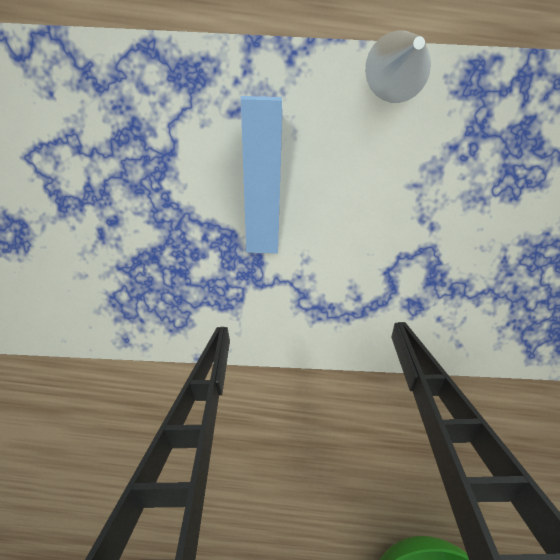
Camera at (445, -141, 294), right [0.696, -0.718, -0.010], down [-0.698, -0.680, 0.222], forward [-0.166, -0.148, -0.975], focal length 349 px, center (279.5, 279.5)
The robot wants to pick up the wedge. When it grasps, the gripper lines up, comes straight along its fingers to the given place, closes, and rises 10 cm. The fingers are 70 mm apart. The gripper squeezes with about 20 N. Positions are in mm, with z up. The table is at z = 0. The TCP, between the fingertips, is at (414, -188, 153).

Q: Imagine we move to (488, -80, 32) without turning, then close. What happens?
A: It's held firmly, and lifts cleanly.

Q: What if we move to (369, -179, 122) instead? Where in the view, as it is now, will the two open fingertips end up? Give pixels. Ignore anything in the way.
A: (168, 358) and (300, 355)

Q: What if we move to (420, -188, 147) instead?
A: (240, 319) and (398, 315)

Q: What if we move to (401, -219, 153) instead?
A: (262, 398) and (418, 395)

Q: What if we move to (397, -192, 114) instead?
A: (225, 332) and (353, 329)

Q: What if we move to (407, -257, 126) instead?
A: (323, 408) and (454, 405)

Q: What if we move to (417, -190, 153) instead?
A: (238, 333) and (401, 328)

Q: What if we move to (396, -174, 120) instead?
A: (197, 316) and (330, 313)

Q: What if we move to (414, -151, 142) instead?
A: (172, 270) and (329, 266)
